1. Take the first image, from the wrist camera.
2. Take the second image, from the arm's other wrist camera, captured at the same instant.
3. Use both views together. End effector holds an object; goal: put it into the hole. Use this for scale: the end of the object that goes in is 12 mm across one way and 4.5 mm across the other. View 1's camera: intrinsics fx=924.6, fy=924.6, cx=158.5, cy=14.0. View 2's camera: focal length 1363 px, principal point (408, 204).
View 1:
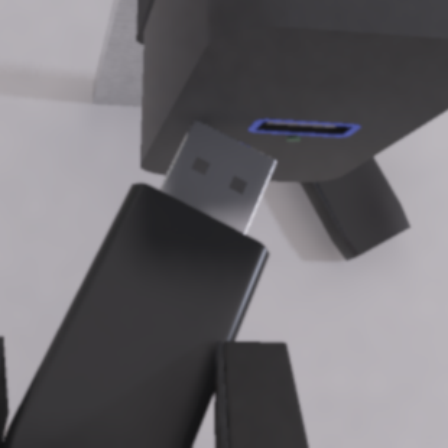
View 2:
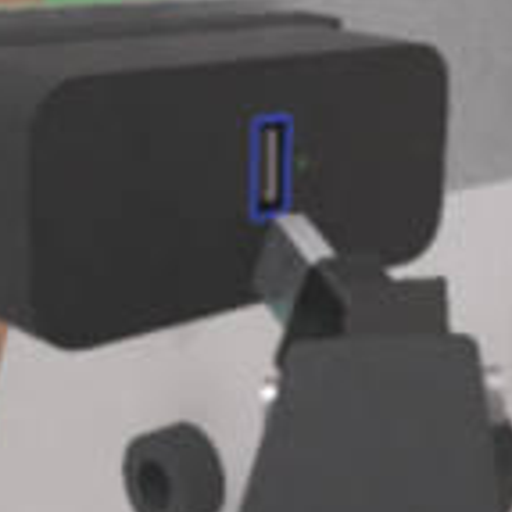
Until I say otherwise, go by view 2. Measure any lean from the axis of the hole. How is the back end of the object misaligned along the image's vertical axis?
Tilted down
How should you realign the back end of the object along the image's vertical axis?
Tilt it up
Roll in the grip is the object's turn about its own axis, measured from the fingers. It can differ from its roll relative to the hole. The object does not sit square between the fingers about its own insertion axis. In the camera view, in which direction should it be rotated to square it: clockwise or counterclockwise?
Counterclockwise
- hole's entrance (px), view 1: (303, 128)
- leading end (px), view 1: (232, 145)
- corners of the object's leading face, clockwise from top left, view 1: (194, 117), (277, 159), (268, 171), (187, 130)
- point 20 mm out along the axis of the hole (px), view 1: (309, 280)
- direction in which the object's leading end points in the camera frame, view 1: [0.42, -0.75, 0.51]
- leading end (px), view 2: (275, 248)
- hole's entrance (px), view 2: (270, 167)
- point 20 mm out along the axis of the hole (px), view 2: (377, 197)
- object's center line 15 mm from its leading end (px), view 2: (332, 322)
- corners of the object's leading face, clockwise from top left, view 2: (274, 215), (302, 212), (277, 280), (249, 284)
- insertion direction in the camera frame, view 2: [-0.73, -0.20, 0.65]
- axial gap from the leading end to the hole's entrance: 3.3 mm
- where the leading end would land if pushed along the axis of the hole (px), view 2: (259, 243)
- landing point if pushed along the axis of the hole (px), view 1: (231, 120)
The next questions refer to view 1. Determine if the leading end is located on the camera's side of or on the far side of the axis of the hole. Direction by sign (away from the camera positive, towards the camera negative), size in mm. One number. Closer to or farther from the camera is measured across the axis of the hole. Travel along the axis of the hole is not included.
-4.2
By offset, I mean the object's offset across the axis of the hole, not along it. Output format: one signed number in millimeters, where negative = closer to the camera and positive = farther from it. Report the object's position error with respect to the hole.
-4.2
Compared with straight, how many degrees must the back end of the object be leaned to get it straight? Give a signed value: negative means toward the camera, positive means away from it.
+15°
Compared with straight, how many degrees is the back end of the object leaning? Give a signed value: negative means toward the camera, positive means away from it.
-15°
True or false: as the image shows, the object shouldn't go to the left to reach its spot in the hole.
True
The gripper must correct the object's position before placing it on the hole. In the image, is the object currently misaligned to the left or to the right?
To the left
